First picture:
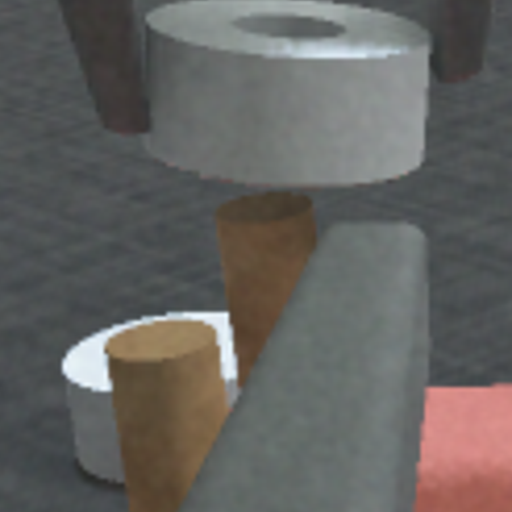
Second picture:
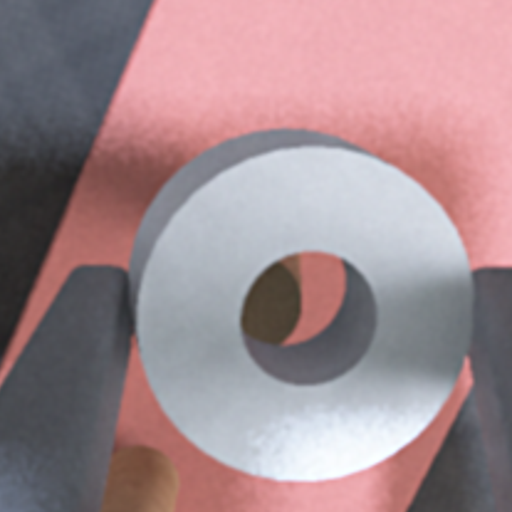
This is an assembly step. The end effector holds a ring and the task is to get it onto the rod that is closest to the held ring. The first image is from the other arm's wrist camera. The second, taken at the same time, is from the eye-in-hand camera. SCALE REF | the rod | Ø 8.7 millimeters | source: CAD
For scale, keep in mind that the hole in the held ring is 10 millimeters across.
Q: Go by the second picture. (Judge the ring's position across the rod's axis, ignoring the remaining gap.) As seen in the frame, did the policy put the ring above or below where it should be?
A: Above
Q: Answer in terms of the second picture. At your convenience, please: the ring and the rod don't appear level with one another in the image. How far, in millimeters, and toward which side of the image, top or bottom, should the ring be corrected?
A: Toward the bottom, 2.6 mm
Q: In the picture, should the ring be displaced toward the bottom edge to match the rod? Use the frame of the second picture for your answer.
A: Yes
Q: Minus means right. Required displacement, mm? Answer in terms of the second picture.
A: 2.8 mm
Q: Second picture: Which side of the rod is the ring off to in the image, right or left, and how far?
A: Right, 2.8 mm
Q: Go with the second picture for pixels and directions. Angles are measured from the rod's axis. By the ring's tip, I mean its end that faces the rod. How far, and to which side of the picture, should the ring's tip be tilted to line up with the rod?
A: 10° to the right
